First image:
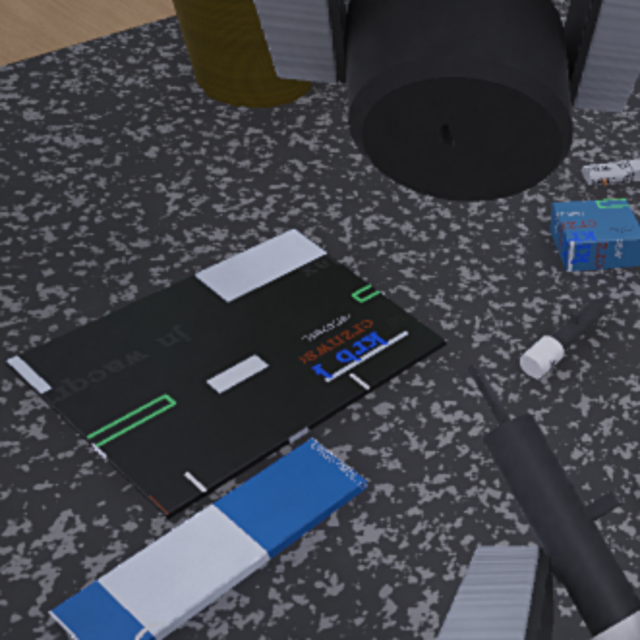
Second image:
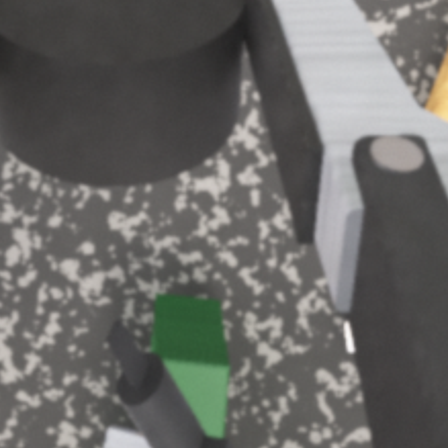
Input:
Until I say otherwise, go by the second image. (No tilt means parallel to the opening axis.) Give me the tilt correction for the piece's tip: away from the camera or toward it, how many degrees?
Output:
Toward the camera, 5°

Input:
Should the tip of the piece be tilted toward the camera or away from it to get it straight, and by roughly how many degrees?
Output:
Toward the camera, 5°

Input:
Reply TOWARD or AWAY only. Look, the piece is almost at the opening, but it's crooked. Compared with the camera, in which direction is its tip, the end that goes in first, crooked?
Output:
AWAY

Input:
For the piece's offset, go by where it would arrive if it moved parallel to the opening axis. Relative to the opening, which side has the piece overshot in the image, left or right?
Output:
Right

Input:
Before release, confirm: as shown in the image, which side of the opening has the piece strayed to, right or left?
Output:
Right

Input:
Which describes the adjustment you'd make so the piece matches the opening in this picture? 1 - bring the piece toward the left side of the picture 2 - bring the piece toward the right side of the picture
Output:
1

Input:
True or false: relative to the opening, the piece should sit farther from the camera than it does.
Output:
True

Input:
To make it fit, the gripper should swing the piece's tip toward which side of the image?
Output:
Right

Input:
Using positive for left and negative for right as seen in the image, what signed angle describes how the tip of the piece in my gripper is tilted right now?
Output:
24°
